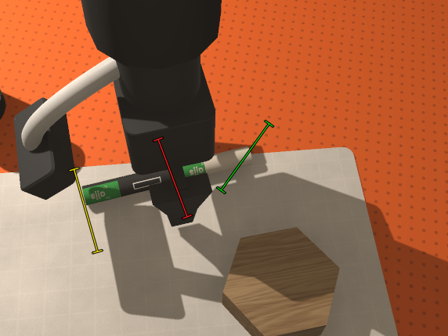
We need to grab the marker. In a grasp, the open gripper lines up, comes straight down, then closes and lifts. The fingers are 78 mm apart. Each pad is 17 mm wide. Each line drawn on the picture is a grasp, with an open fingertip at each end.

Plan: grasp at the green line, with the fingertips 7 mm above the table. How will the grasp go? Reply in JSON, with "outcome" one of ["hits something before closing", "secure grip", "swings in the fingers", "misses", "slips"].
{"outcome": "slips"}
